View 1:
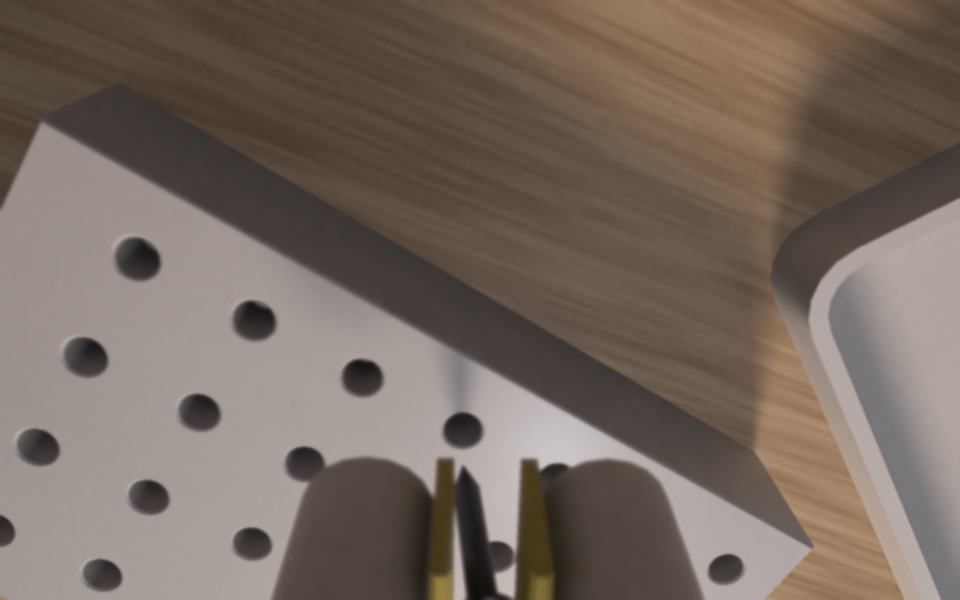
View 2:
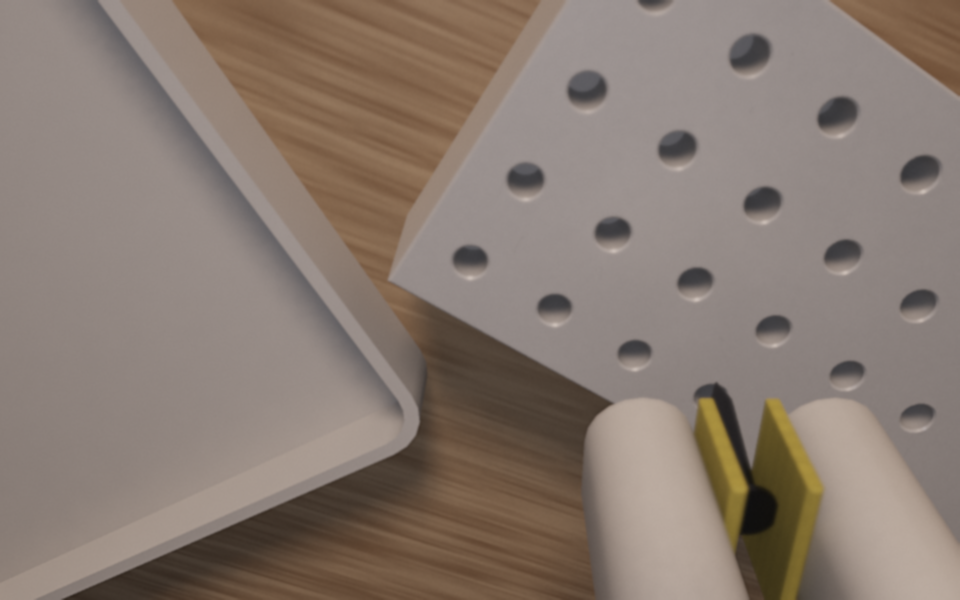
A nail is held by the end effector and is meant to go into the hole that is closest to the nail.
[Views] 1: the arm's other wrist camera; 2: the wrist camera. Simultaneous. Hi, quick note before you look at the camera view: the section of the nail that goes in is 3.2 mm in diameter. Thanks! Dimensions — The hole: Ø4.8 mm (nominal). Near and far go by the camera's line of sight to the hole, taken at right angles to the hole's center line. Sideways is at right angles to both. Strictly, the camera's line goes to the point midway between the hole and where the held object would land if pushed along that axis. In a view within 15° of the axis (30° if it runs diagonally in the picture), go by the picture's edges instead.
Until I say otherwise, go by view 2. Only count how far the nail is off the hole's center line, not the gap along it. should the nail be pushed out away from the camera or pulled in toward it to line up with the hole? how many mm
pushed out away from the camera, 3.7 mm
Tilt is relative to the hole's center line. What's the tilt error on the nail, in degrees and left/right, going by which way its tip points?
3° right
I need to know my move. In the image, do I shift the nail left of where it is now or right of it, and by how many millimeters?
Left of it, 1.5 mm
